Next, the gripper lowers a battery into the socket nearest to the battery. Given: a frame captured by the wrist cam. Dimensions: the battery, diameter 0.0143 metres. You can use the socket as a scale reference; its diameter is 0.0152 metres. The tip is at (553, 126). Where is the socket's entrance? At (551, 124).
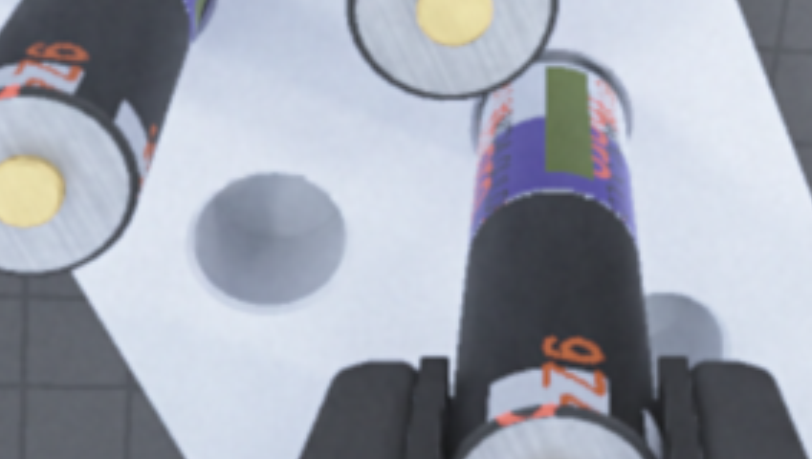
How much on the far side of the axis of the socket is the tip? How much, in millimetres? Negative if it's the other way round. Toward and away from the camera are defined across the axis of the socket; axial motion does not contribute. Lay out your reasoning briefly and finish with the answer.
Tip at (553, 126), socket at (551, 124)
Gap along the axis ≈ 0.9 mm
Pushed straight in, it lands at (551, 122)
Its miss has a component of 2.1 px to the near side
Scale that way ≈ 8.95 px/mm
Offset = 2.1 / 8.95 = 0.2 mm
Final answer: -0.2

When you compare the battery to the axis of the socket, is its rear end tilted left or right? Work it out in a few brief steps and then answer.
Tip at (553, 126)
30 mm back along its center line: (553, 310)
If it were straight, that would be at (602, 307)
The difference has a component of 48.3 px left
At about 12.93 px/mm, that's 48.3 / 12.93 = 3.7 mm
Its rear end leans asin(3.7 / 30) = 7° that way, so its tip points right
Final answer: Left
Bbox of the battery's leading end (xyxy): [481, 60, 624, 190]
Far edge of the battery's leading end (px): (569, 188)
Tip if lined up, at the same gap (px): (553, 128)
